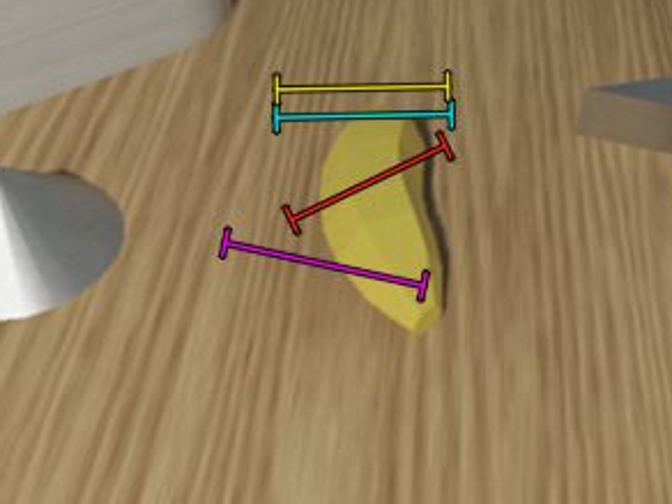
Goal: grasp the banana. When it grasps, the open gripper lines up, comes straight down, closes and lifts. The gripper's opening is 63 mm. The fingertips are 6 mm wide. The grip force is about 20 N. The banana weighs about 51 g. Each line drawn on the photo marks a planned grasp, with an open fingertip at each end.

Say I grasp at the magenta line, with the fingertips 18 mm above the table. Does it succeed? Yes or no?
No
